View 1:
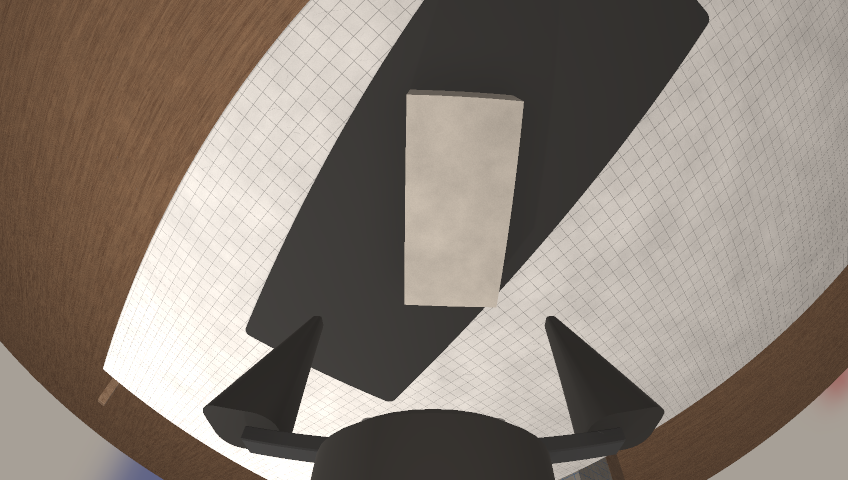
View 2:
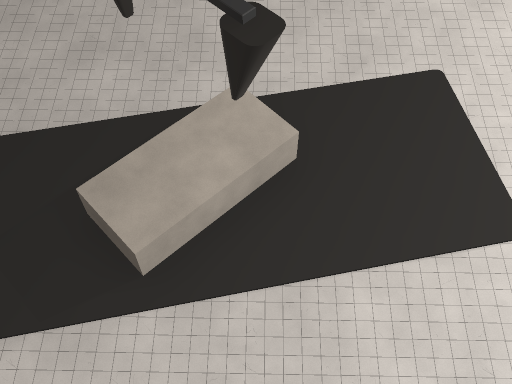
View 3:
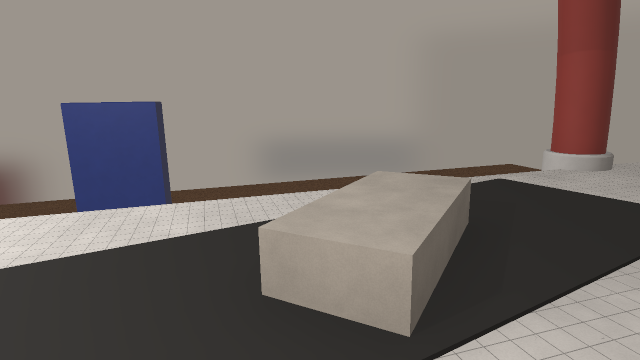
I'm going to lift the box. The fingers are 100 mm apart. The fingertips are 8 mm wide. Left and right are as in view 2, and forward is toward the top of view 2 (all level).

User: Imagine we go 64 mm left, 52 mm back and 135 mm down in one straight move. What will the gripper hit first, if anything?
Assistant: Nothing
